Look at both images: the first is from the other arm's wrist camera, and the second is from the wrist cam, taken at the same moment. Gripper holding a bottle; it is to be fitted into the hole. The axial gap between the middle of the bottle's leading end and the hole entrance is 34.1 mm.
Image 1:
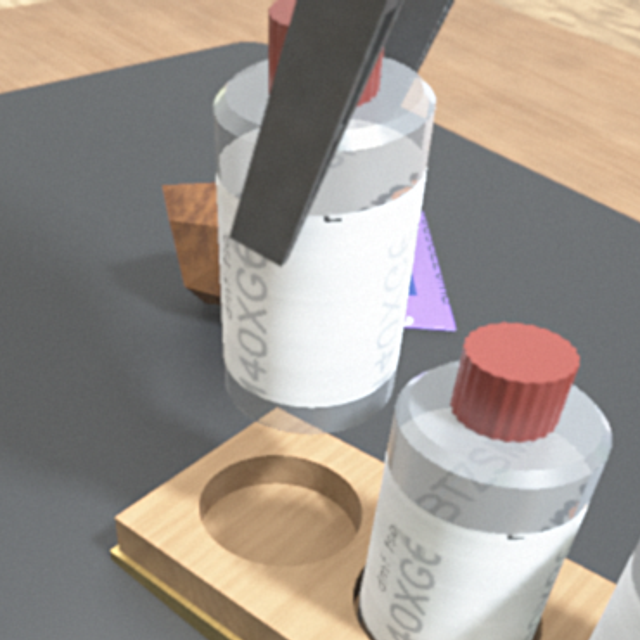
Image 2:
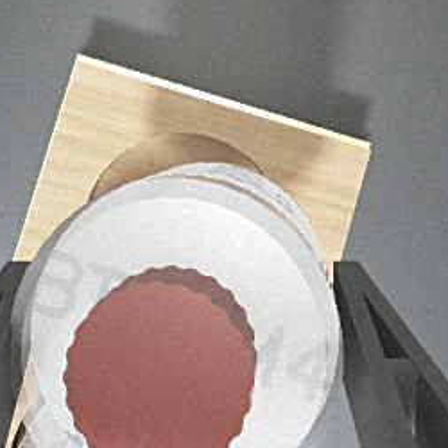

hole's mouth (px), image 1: (280, 506)
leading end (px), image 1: (308, 384)
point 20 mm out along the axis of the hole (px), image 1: (284, 443)
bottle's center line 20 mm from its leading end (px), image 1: (312, 308)
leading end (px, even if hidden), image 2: (212, 272)
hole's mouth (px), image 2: (182, 235)
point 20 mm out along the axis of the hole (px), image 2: (182, 246)
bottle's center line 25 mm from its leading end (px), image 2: (200, 296)
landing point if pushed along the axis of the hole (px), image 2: (207, 248)
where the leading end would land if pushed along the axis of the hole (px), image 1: (297, 497)
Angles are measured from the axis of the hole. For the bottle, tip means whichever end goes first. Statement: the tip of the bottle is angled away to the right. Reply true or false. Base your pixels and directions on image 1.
true
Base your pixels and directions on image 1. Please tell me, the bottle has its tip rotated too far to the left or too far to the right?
Too far to the right.
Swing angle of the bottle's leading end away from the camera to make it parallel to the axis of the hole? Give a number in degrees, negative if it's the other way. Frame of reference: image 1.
-5
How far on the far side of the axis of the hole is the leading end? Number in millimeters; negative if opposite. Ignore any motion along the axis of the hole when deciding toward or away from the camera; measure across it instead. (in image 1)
3.8
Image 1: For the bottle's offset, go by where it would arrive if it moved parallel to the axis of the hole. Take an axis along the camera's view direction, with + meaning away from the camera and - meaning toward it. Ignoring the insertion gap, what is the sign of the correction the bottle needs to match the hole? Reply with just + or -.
-
